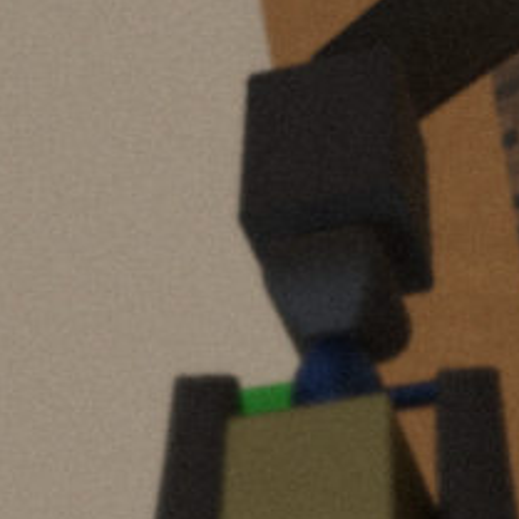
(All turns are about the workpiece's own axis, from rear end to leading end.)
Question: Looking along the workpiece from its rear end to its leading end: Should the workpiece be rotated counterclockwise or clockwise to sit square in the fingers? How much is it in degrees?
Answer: clockwise, 13°
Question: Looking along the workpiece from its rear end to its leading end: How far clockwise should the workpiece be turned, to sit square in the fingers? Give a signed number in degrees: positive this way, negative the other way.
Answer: 13
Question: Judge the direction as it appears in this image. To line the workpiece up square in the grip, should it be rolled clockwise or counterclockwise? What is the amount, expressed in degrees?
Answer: clockwise, 13°
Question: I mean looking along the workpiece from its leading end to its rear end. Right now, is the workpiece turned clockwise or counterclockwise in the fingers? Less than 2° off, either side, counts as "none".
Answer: clockwise
